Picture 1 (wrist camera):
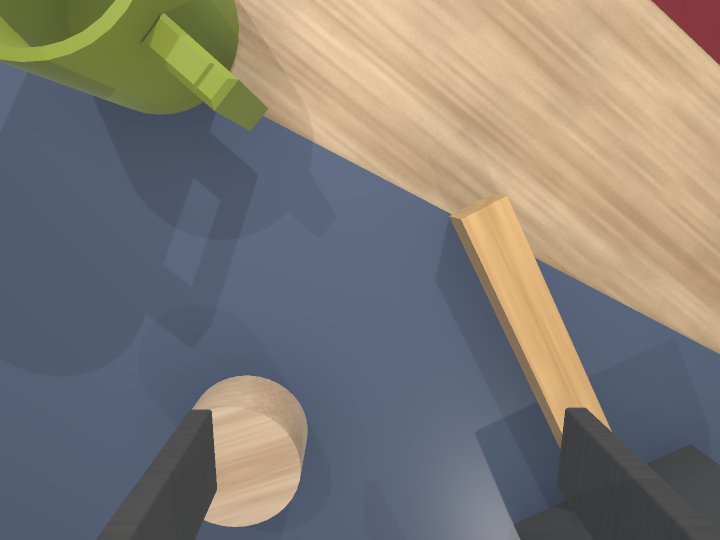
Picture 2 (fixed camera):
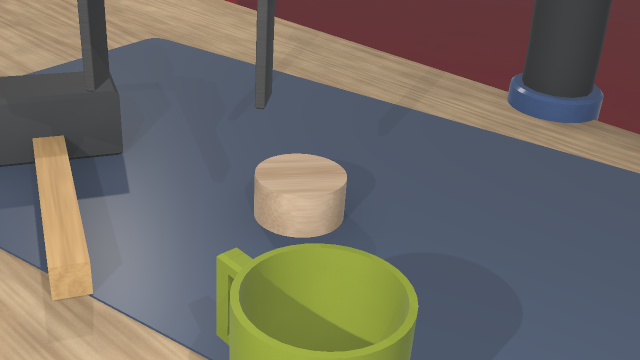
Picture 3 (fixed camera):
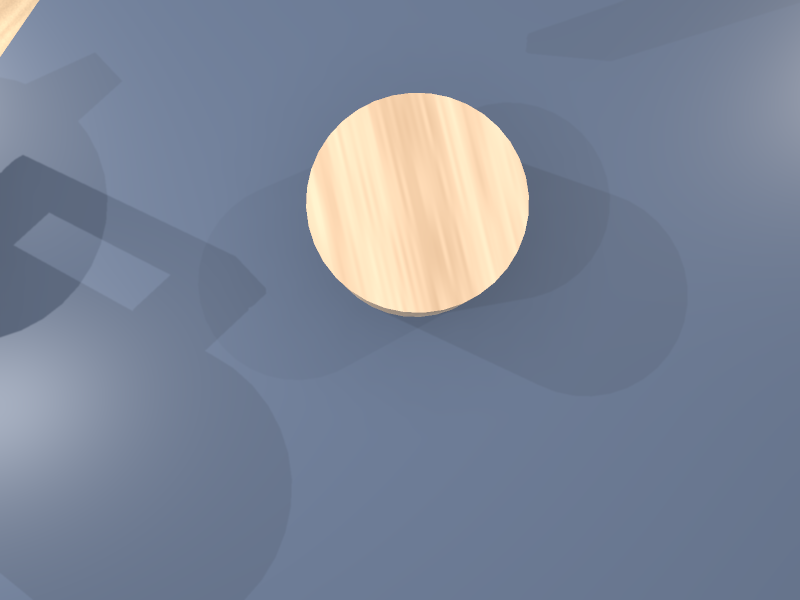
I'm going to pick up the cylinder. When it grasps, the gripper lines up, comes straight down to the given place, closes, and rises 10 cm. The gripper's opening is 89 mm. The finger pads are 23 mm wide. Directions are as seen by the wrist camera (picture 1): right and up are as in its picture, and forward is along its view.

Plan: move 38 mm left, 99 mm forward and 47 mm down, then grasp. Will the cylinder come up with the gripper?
No

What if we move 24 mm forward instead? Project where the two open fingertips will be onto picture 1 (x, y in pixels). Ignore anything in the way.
(241, 415) and (521, 414)
